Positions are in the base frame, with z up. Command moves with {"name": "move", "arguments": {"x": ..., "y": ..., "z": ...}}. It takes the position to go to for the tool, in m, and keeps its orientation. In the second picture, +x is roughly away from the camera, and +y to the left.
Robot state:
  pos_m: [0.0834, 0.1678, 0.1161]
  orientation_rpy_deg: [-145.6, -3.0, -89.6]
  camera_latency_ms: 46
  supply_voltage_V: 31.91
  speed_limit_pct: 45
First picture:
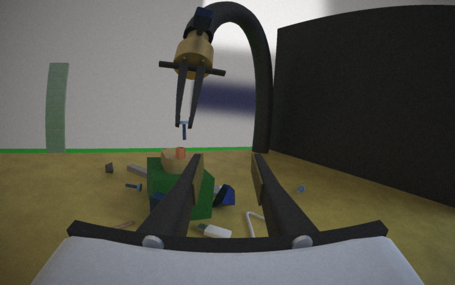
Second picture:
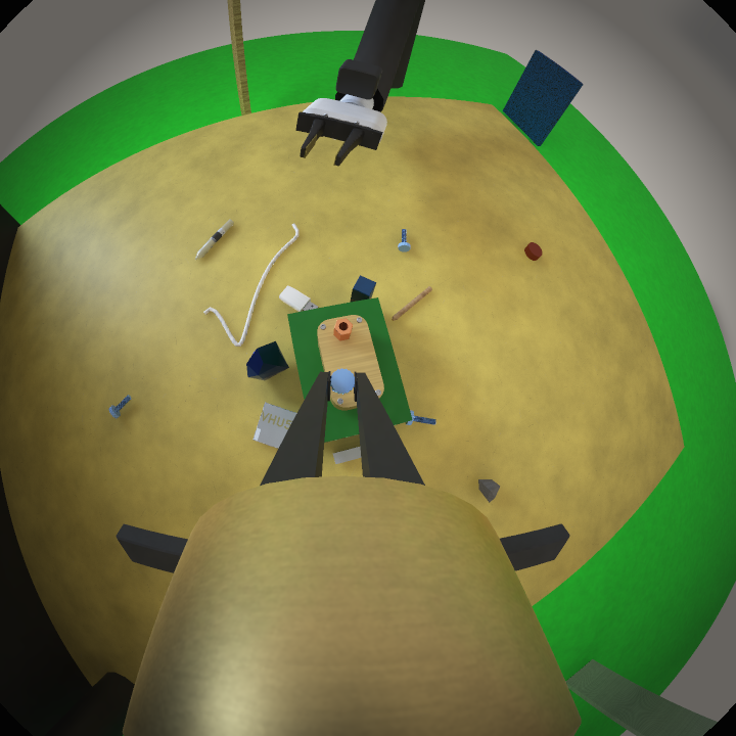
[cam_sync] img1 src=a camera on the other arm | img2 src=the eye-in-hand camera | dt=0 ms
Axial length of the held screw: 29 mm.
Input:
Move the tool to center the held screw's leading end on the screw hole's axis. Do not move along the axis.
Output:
{"name": "move", "arguments": {"x": 0.1283, "y": 0.1637, "z": 0.1161}}
